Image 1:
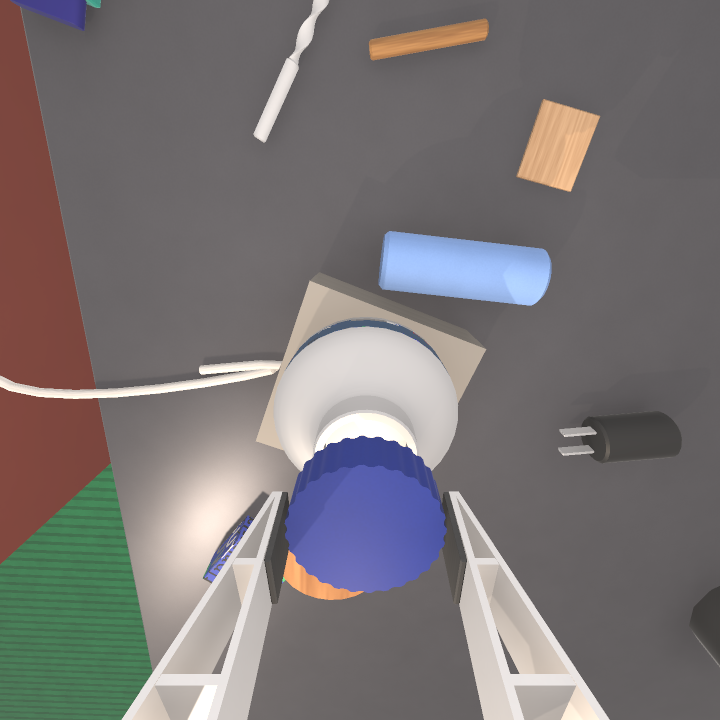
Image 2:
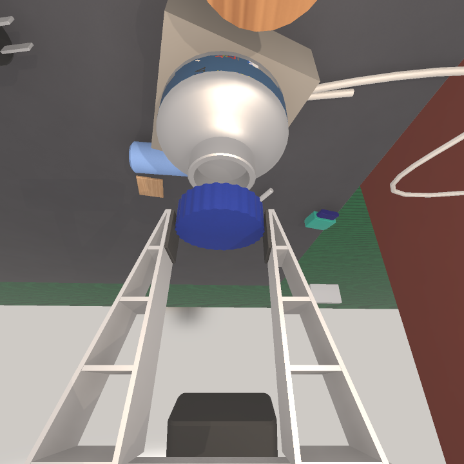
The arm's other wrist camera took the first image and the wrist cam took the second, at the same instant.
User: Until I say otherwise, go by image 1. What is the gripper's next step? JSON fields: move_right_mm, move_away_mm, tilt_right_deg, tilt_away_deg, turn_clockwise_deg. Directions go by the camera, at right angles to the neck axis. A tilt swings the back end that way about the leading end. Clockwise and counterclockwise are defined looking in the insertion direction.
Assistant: {"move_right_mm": 0.1, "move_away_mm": -0.2, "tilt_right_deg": 0, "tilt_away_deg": 0, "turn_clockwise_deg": 0}
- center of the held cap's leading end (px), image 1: [365, 498]
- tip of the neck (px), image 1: [365, 458]
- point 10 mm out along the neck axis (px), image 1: [365, 476]
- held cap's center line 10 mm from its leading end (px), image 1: [365, 522]
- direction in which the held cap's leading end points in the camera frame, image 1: [0.00, -0.33, 0.94]
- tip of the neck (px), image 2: [221, 179]
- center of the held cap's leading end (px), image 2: [220, 209]
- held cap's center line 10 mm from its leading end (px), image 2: [220, 225]
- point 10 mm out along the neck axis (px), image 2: [221, 193]
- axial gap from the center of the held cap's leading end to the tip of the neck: 20.6 mm
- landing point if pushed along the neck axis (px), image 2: [221, 179]
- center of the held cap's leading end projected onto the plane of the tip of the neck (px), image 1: [365, 459]
